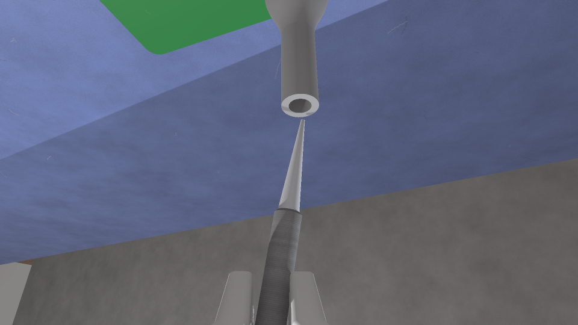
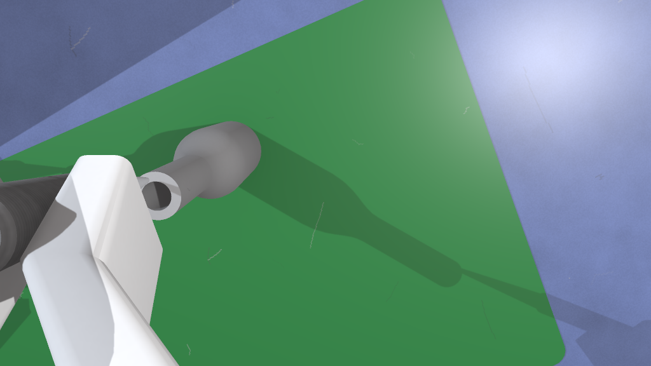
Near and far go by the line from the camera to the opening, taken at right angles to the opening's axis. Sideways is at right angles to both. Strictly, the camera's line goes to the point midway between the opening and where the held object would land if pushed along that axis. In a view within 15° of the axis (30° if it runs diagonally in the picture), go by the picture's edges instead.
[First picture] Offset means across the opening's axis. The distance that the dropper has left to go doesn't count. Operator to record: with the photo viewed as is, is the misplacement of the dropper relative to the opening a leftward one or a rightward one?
Rightward

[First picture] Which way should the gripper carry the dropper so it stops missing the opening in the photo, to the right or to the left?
It should carry it to the left.

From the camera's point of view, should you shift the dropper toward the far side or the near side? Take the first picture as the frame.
The near side

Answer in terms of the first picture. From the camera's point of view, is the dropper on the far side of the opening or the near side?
The far side

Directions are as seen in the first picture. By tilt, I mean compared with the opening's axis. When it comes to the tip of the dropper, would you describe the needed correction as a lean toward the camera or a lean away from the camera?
Away

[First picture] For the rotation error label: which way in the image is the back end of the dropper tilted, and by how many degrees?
Left, 10°

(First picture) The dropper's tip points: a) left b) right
b

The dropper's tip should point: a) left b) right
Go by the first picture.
a
